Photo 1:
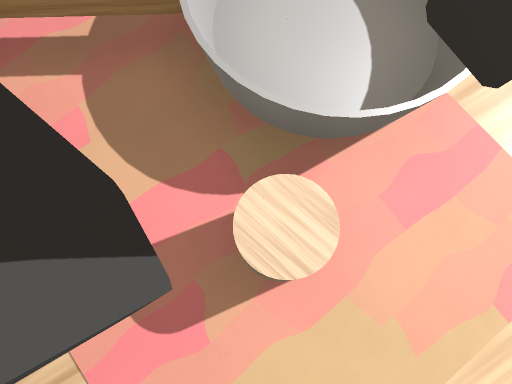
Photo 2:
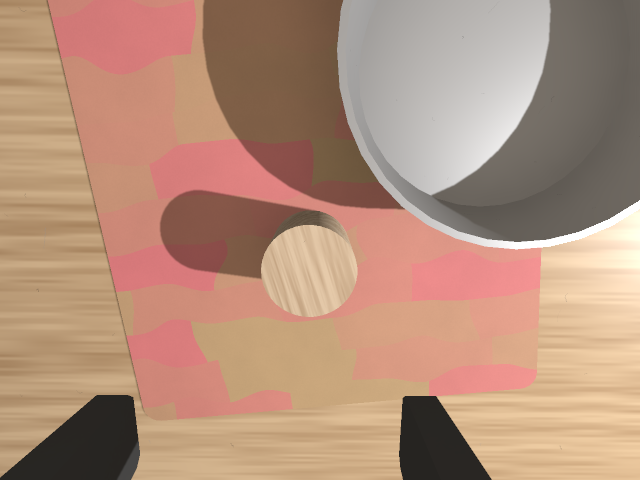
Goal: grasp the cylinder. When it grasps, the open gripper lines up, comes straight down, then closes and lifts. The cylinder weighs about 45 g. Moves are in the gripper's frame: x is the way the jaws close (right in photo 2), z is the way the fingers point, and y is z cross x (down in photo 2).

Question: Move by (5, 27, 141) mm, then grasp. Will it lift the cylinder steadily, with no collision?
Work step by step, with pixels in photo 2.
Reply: Open fingertips: (260, 296) and (355, 297)
Their height above the table: 9 mm
Way in: clear.
The fingers overlap it by 36 mm from their tips.
They meet a corner or a slope.
That's too steep for friction to hold.
Answer: No
